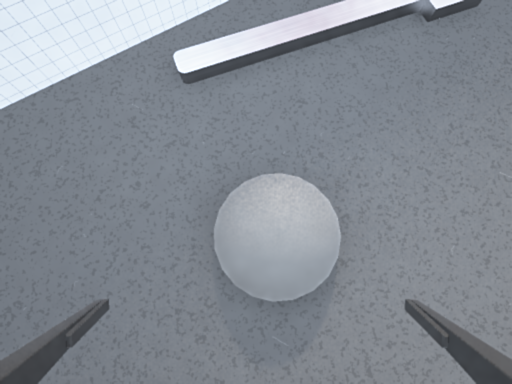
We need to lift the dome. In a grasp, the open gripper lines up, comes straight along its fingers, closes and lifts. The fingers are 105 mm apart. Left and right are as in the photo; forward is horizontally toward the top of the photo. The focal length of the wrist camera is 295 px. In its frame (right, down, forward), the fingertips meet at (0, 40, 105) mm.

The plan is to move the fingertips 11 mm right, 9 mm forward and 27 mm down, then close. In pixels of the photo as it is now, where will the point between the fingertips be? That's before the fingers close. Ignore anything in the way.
(281, 279)

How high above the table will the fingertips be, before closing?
11 mm

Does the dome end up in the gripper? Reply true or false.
false
